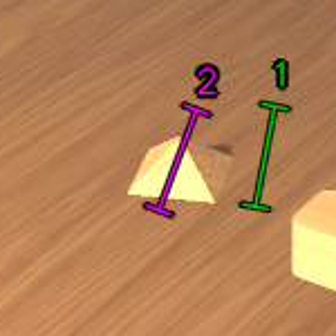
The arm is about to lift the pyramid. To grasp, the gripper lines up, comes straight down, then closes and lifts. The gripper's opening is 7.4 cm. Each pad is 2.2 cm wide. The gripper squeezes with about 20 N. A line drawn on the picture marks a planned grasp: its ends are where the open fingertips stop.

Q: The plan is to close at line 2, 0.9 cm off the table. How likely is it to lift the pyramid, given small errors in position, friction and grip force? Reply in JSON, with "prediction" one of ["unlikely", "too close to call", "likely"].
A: {"prediction": "unlikely"}
